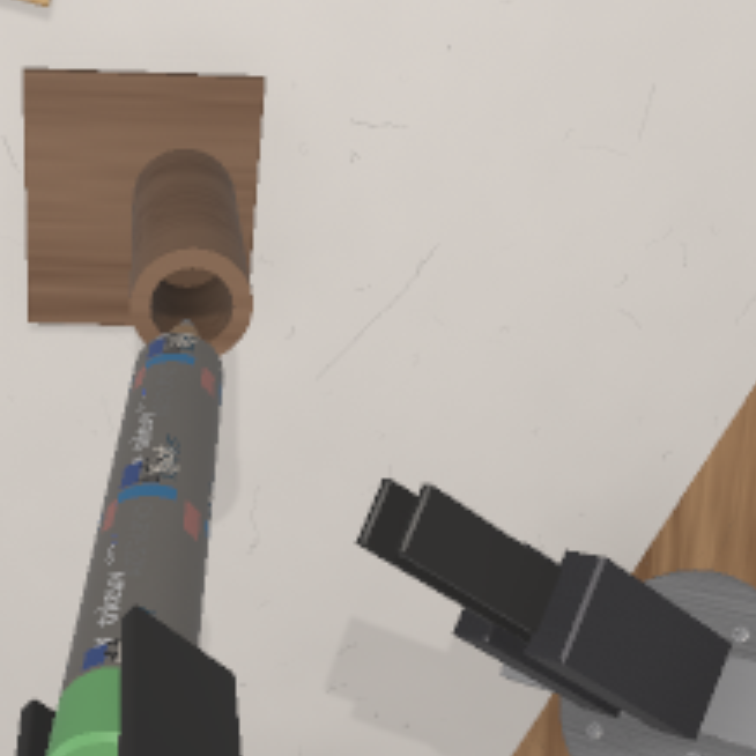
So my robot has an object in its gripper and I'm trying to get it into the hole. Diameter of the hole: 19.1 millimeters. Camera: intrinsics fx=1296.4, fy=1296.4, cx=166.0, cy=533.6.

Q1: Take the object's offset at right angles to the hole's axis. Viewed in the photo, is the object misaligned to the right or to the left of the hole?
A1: Left
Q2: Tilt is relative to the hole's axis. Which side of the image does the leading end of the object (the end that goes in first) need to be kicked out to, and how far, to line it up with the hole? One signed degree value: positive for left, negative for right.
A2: 5°
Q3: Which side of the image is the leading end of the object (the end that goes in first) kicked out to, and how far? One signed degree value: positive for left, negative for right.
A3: -5°
